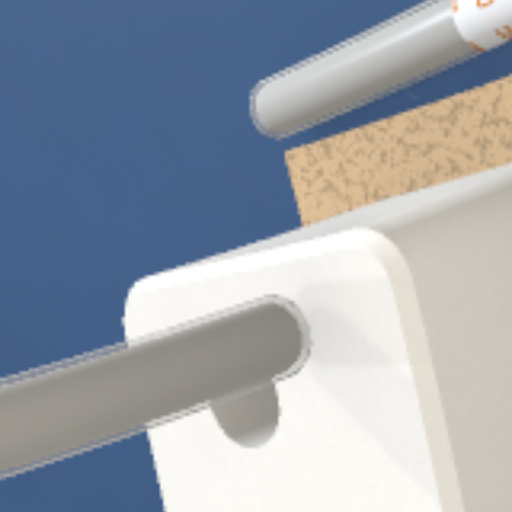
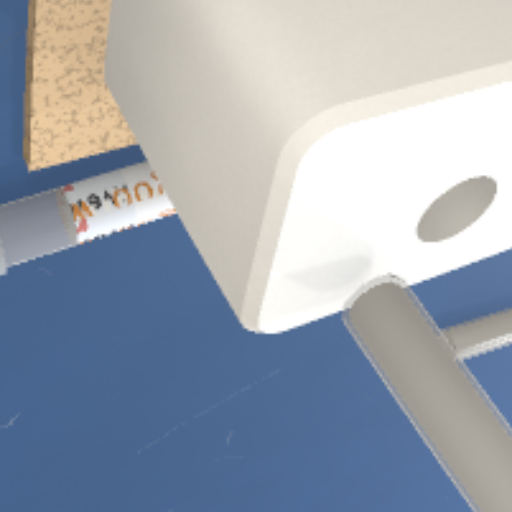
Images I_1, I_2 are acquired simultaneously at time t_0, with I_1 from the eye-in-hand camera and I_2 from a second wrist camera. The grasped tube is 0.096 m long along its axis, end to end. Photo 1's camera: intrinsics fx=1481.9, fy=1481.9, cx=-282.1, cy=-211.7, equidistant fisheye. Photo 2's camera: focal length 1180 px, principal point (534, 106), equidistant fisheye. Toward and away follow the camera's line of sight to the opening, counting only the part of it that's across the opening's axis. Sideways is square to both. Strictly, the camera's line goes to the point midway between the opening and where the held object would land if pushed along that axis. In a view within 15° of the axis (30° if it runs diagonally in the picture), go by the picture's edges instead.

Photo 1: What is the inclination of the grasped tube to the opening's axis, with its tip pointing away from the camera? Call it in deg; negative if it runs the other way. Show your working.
Tip at (284, 333)
30 mm back along its center line: (82, 403)
If it were straight, that would be at (84, 404)
The difference has a component of 1.4 px farther from the camera
At about 5.18 px/mm, that's 1.4 / 5.18 = 0.3 mm
Its tail end leans asin(0.3 / 30) = 1° that way, so its tip points closer to the camera
=> -1
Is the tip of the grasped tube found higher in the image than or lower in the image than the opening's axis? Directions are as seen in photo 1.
Higher
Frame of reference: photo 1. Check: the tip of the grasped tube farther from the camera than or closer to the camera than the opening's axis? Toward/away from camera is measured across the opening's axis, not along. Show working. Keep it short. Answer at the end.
Photo 1: tip at (284, 333), opening at (242, 398)
Photo 2: tip at (370, 296), opening at (457, 209)
Let g be the gap along the axis, d the offset away from photo 1's camera, and s the offset downward in photo 1
s ≈ -5.8 mm
In photo 1 it looks -7.2 mm out along the axis: 0.77 g + 0.63 d + 0.01 s = -7.2
In photo 2 it looks -16.9 mm across the axis (right is positive): 0.88 d + 0.47 s = -16.9
Solving: g = 3.9 mm, d = -16.1 mm
=> Closer
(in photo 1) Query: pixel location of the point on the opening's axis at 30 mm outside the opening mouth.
(54, 467)
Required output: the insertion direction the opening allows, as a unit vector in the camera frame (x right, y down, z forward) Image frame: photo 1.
[0.91, -0.05, 0.40]
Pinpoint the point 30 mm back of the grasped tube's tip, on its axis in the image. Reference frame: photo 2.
(492, 469)
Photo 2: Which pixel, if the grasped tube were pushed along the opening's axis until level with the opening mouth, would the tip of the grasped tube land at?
(356, 275)
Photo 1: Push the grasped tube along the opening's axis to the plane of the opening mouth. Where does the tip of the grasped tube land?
(306, 325)
